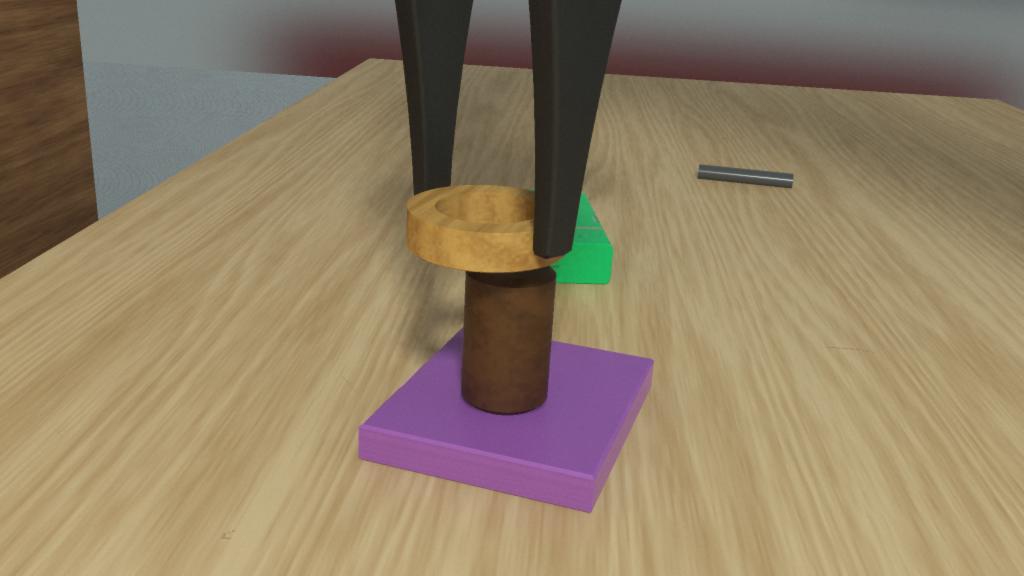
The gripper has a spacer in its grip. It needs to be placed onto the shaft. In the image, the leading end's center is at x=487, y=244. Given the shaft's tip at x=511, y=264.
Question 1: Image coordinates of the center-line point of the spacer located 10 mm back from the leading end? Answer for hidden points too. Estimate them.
x=488, y=208

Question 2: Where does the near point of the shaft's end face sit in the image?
x=511, y=277

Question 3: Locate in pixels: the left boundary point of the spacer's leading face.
x=406, y=240

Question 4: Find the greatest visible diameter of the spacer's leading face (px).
160 px

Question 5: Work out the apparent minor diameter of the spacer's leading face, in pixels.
53 px

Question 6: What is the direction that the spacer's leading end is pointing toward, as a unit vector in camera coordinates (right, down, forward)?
[-0.05, 0.93, 0.37]

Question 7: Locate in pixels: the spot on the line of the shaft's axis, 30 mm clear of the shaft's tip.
x=517, y=155

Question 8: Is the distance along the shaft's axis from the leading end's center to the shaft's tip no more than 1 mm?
No

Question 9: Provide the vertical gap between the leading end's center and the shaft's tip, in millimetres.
6.2 mm

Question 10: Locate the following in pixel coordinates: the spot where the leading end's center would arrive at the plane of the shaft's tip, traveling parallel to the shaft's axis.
x=486, y=266

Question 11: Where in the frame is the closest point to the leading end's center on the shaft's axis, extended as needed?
x=512, y=243

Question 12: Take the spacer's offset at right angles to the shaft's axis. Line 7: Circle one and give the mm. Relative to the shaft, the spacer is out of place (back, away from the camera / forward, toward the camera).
Forward, toward the camera, 2.5 mm

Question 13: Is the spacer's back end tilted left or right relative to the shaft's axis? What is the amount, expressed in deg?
0 degrees

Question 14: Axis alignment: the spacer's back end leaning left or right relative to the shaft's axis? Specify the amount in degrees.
0 degrees

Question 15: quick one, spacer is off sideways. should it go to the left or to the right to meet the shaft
to the right

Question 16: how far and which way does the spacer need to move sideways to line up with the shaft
6.8 mm right

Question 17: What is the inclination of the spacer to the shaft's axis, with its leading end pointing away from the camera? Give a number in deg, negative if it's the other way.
+1

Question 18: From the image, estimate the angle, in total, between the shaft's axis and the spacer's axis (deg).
1 degree
